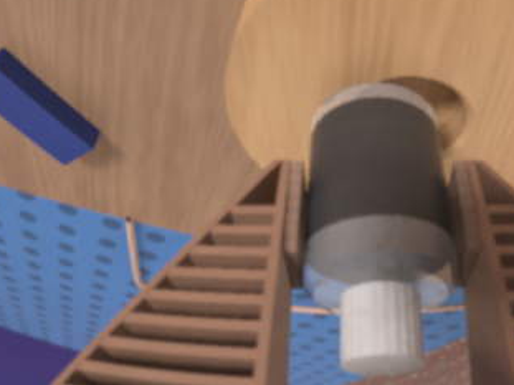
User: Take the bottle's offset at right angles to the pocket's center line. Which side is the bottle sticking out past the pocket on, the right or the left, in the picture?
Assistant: left

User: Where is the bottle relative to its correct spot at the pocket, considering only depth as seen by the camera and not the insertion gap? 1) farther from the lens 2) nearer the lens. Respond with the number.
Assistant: 2

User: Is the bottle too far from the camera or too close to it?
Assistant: Too close to the camera, by 7 mm.
